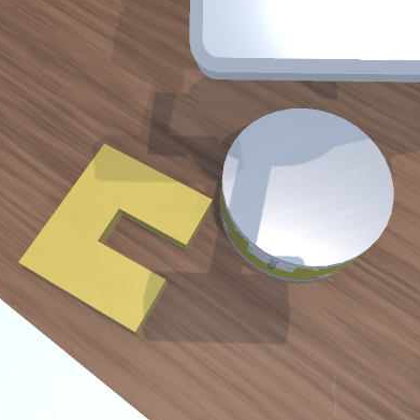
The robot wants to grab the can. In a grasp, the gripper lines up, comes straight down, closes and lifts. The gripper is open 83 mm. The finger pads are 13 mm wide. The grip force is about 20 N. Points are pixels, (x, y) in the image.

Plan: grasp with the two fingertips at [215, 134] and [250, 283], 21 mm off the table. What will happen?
It slips out as the fingers close.
